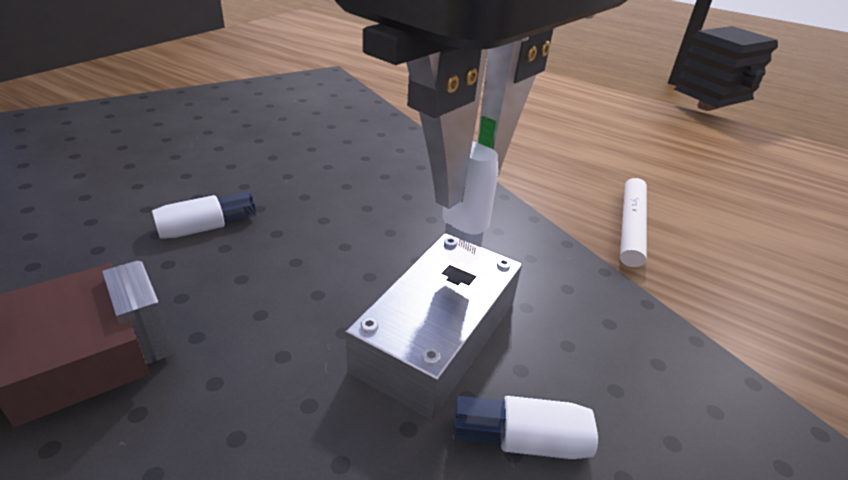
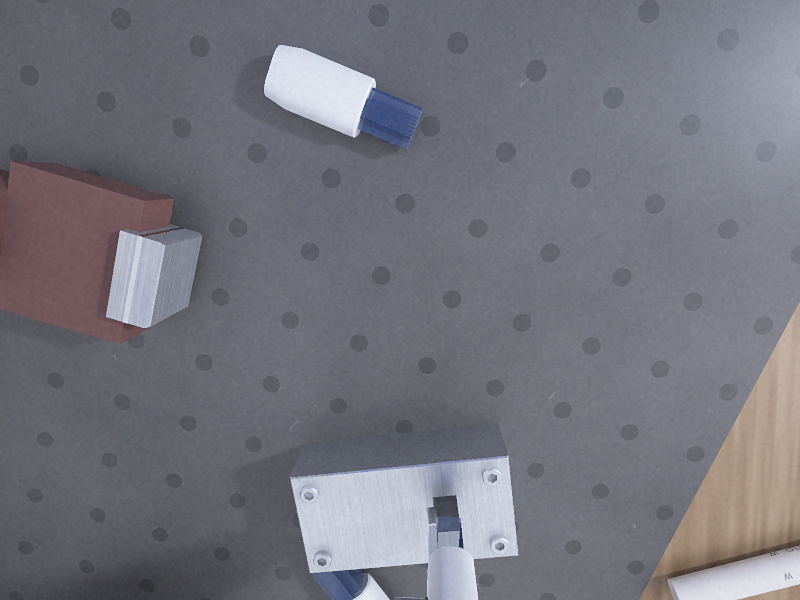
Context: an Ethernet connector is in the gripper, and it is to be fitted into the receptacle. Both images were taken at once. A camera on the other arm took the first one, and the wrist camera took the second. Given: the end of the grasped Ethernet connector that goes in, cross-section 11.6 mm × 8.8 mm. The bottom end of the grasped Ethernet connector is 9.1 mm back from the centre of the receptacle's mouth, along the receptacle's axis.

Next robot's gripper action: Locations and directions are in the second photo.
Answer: Roll the Ethernet connector 10° counterclockwise, as seen from its rear end. Then slide it straight in.
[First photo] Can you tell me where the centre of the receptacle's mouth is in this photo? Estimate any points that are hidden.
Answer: (458, 274)
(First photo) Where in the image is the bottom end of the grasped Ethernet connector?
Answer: (461, 255)
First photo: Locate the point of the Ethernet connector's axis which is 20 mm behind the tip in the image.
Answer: (467, 209)
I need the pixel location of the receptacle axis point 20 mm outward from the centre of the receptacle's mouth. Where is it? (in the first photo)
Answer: (464, 231)
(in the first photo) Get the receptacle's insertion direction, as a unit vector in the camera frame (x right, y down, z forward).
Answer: [-0.07, 0.80, 0.60]
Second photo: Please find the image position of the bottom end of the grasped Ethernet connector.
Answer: (447, 533)
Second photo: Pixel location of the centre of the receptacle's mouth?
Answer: (446, 514)
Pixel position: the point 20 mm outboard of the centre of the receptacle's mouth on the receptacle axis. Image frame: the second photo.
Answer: (449, 561)
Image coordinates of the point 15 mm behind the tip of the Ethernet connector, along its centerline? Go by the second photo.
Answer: (450, 572)
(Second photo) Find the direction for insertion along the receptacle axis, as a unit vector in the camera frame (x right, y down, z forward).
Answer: [0.04, -0.23, 0.97]
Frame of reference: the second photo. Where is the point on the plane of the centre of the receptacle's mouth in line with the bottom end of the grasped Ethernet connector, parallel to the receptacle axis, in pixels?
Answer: (446, 513)
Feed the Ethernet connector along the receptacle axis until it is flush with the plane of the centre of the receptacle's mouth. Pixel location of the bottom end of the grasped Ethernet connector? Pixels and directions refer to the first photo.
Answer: (458, 274)
